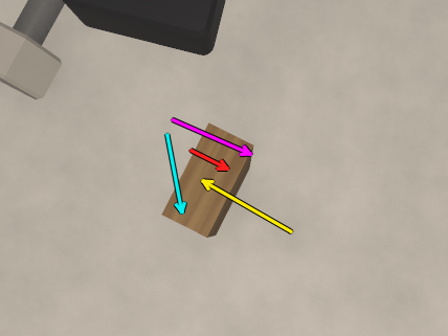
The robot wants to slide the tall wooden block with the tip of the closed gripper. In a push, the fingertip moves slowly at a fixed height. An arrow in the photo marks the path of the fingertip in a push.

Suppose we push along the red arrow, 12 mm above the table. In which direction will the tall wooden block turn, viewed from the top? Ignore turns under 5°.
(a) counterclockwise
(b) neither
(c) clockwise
c
